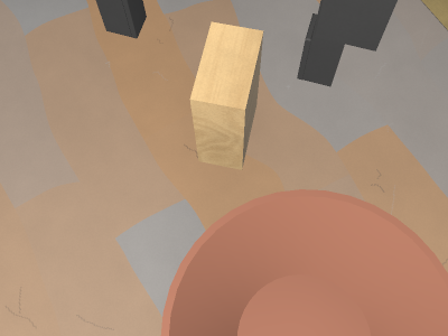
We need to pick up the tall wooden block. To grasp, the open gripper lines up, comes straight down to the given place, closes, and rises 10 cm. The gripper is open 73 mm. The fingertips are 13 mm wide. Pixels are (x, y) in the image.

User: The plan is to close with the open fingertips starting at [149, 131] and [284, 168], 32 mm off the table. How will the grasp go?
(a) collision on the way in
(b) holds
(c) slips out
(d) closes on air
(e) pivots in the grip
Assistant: b
